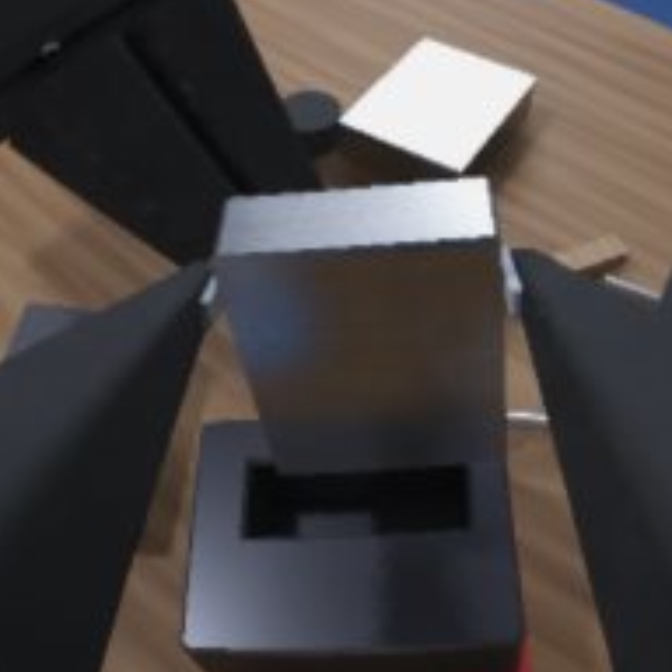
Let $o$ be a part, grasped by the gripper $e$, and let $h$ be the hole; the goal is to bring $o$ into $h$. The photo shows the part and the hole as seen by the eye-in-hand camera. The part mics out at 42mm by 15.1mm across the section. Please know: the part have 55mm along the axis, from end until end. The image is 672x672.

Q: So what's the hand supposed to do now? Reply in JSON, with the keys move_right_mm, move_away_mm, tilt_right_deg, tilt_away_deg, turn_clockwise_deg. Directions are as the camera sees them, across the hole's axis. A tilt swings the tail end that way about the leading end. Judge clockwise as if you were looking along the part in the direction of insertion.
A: {"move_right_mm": -8.7, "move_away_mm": -3.6, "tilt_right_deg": 1, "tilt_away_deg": -6, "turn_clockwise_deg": 0}

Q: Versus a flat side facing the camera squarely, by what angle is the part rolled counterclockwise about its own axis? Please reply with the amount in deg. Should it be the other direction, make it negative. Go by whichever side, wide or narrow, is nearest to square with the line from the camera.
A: -7

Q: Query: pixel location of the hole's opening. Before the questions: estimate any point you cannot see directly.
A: (356, 495)

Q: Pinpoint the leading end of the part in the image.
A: (392, 439)

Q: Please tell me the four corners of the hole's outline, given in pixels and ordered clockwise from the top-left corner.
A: (249, 461), (464, 452), (471, 527), (244, 536)

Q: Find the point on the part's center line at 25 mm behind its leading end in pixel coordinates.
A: (376, 353)

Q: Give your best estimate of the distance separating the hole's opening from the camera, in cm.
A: 18.5 cm

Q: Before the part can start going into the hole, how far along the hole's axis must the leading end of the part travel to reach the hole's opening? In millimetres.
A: 13.2 mm

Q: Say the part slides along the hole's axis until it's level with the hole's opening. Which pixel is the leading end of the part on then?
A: (397, 472)
